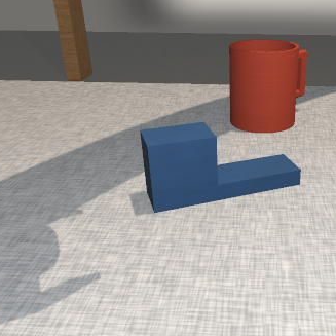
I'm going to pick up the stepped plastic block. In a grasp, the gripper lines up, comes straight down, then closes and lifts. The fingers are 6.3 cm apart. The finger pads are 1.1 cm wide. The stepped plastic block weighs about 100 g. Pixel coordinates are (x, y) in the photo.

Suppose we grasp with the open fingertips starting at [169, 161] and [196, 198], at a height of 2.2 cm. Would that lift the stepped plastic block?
Yes
